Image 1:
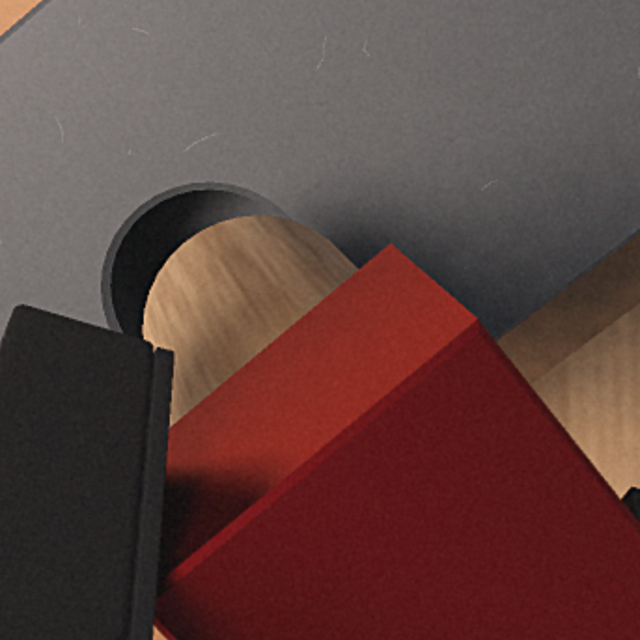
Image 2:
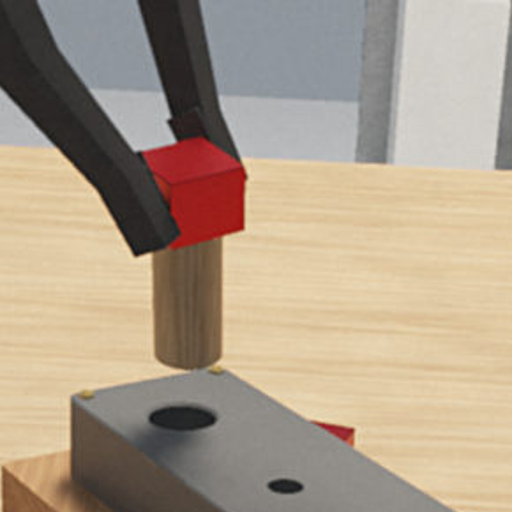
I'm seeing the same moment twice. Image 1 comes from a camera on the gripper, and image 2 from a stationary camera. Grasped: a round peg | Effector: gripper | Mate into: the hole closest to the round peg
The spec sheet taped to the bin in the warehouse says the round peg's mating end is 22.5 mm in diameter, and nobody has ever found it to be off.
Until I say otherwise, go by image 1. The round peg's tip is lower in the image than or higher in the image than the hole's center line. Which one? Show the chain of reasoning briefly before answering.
Tip at (255, 326), hole at (209, 290)
Gap along the axis ≈ 24.5 mm
Pushed straight in, it lands at (256, 271)
Its miss has a component of 18.5 px toward the top of the picture
Scale that way ≈ 8.52 px/mm
Offset = 18.5 / 8.52 = 2.2 mm
Answer: Higher
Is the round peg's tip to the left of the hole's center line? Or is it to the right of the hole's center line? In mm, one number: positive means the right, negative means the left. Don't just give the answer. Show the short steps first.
Tip at (255, 326), hole at (209, 290)
Gap along the axis ≈ 24.5 mm
Pushed straight in, it lands at (256, 271)
Its miss has a component of 46.8 px to the right
Scale that way ≈ 8.74 px/mm
Offset = 46.8 / 8.74 = 5.4 mm
Answer: 5.4
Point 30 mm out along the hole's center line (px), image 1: (200, 363)
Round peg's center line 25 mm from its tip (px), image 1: (303, 403)
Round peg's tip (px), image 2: (188, 352)
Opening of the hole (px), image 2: (182, 416)
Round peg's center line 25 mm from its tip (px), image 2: (187, 283)
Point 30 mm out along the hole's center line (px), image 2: (184, 330)
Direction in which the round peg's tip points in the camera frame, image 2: [-0.02, 0.81, 0.58]
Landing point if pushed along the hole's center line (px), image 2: (186, 422)
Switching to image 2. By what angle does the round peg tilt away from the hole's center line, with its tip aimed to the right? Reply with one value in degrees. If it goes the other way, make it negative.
2
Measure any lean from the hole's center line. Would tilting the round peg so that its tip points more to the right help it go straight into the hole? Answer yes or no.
no
